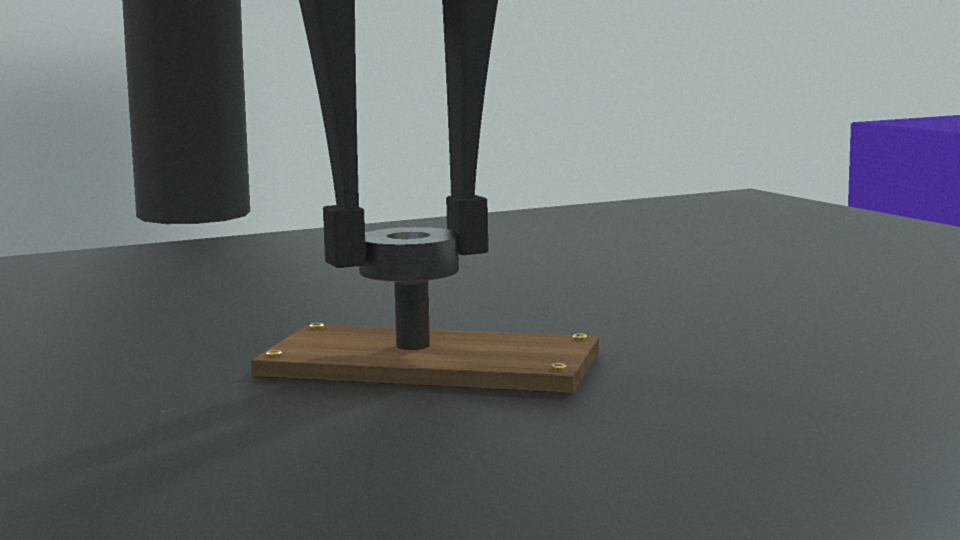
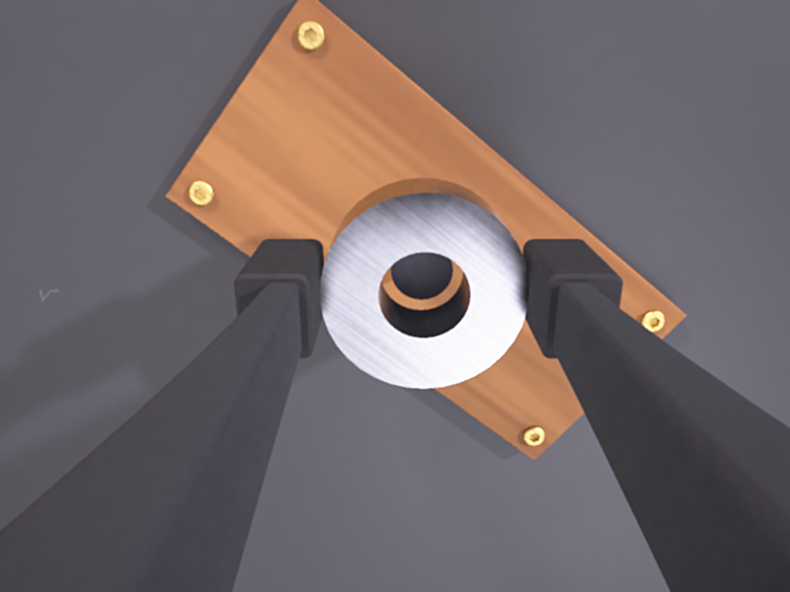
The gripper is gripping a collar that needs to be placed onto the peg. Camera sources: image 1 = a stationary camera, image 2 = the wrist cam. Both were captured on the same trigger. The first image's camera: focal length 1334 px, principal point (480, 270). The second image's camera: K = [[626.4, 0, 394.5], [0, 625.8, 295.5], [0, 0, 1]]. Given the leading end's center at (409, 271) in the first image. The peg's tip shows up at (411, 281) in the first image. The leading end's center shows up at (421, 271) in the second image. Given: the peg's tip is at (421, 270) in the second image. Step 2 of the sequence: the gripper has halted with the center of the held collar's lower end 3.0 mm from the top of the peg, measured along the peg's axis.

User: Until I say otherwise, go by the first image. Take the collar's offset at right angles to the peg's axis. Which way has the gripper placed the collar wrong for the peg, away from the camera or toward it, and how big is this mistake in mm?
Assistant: Away from the camera, 0.8 mm.
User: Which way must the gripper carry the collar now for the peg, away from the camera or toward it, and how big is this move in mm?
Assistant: Toward the camera, 0.8 mm.
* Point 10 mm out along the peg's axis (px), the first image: (410, 250)
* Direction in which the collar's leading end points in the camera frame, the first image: [0.02, 0.98, 0.19]
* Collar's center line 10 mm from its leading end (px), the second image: (424, 292)
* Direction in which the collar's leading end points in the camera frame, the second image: [0.00, -0.36, 0.93]
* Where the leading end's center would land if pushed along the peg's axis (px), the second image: (420, 265)
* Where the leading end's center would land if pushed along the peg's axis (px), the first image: (409, 280)
